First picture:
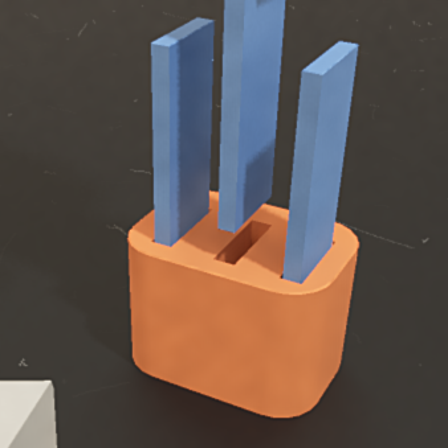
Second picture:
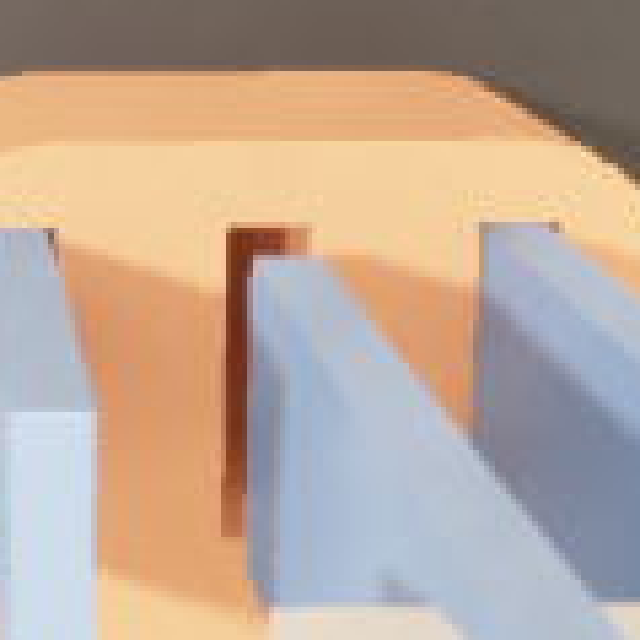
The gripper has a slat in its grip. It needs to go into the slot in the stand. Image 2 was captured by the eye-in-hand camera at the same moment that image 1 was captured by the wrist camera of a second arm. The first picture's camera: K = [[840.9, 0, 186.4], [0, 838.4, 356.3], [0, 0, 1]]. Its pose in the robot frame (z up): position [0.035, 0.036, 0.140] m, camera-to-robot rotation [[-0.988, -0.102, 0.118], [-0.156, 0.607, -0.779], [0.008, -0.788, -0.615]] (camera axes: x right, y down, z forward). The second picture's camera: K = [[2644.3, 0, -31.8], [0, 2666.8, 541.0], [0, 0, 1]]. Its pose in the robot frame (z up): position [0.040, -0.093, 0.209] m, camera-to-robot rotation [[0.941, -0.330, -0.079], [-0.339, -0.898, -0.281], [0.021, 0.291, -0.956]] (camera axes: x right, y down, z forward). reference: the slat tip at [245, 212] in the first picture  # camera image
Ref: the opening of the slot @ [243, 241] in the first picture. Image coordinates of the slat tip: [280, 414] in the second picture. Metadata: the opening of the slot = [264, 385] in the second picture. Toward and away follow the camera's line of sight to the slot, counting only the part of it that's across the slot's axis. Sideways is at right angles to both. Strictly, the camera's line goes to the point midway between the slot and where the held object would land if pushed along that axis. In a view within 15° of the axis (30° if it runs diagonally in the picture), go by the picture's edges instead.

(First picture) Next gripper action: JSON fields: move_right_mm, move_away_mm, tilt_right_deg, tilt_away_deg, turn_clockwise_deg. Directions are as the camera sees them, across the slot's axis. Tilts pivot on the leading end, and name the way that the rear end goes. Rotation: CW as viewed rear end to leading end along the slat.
{"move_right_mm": 0.0, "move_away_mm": -0.1, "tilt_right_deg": 0, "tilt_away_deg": 0, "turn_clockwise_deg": 0}
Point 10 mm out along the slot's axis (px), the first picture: [245, 204]
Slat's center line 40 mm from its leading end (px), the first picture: [254, 39]
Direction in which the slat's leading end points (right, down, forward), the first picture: [0.00, 0.79, 0.62]
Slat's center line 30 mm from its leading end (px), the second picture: [358, 552]
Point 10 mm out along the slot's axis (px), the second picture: [285, 422]
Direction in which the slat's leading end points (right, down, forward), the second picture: [-0.03, -0.29, 0.96]
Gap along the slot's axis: 7.8 mm
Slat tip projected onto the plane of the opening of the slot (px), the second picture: [264, 385]
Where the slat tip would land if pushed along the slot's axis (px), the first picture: [243, 241]

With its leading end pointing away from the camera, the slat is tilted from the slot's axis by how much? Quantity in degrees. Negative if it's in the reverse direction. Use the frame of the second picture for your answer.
0

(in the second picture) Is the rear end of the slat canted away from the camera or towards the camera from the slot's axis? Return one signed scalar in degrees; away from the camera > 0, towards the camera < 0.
0
